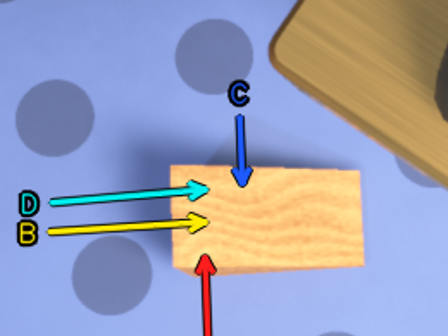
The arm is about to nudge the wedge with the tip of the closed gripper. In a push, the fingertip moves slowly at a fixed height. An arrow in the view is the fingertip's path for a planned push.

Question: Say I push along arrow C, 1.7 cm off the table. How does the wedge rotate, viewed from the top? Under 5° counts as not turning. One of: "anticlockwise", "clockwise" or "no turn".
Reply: no turn
